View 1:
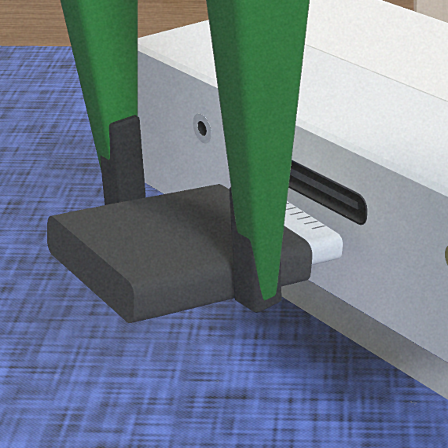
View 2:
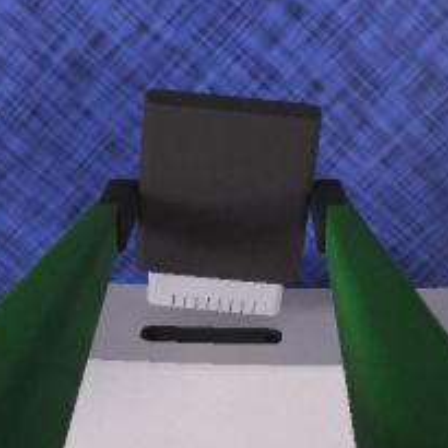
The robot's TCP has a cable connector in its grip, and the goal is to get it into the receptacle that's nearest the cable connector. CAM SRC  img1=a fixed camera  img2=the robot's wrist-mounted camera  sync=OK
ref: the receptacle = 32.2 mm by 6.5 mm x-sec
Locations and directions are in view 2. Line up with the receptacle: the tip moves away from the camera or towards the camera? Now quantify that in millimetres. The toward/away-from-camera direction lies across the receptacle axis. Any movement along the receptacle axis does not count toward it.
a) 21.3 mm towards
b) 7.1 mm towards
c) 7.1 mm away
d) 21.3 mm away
b
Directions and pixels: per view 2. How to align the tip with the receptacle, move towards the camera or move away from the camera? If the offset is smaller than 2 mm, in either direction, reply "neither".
towards
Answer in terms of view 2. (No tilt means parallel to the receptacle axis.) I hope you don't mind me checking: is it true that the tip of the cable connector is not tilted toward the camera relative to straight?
Yes
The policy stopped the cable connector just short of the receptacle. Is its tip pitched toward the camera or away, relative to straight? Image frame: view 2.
Its tip is pitched away from the camera.
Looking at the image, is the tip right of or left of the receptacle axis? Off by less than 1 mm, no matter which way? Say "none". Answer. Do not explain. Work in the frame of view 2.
none
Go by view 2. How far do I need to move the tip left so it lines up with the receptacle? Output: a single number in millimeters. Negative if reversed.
0.5
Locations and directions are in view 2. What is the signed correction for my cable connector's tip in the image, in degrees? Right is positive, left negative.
4.5°
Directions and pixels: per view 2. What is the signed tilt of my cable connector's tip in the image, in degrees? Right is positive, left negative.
-4.5°
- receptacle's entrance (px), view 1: [316, 187]
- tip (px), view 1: [300, 221]
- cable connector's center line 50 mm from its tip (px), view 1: [96, 265]
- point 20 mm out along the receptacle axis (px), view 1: [244, 213]
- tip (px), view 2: [213, 304]
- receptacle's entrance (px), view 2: [211, 335]
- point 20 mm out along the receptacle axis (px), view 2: [211, 259]
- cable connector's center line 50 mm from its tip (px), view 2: [233, 111]
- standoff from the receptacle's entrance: 4.5 mm
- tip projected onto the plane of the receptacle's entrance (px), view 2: [213, 320]
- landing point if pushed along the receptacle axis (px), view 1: [315, 215]
